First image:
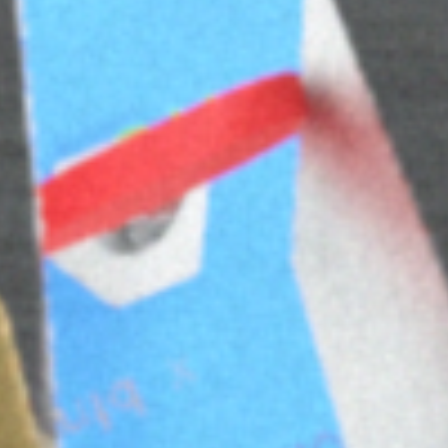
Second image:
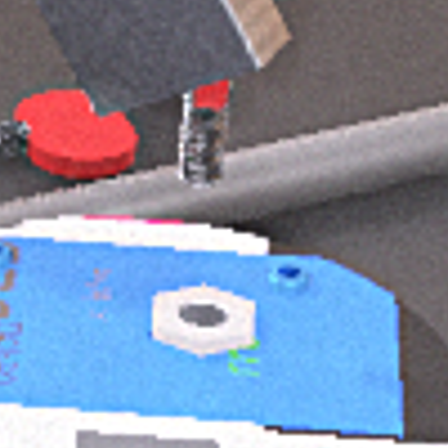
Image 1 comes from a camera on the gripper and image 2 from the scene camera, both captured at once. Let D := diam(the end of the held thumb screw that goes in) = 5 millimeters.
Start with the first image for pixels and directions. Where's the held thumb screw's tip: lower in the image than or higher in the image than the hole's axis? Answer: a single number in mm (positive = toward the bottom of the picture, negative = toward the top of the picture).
1
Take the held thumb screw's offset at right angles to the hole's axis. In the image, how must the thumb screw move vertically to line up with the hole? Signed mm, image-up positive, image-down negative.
+1 mm
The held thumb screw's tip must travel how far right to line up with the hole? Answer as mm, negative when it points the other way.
-1
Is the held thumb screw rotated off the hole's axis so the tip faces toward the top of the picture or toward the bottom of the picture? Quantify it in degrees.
Down, 3°
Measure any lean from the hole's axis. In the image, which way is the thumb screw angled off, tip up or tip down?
Tip down
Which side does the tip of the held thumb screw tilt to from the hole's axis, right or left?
Left
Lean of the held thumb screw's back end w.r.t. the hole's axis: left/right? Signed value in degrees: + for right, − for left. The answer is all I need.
3
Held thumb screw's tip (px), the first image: (138, 212)
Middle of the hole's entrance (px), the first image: (126, 218)
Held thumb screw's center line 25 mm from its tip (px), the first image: (169, 145)
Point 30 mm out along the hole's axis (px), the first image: (132, 168)
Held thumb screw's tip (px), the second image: (199, 175)
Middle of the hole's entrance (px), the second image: (203, 313)
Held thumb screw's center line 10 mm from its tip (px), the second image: (207, 96)
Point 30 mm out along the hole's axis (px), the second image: (221, 72)
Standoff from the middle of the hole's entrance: 17 mm
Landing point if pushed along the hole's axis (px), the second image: (189, 312)
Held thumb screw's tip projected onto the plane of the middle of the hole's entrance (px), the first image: (134, 237)
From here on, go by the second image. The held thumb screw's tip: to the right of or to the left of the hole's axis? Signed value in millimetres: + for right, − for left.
-2
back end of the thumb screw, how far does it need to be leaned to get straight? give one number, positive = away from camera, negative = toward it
+4°
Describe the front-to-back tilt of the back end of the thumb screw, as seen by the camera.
Leaning toward the camera
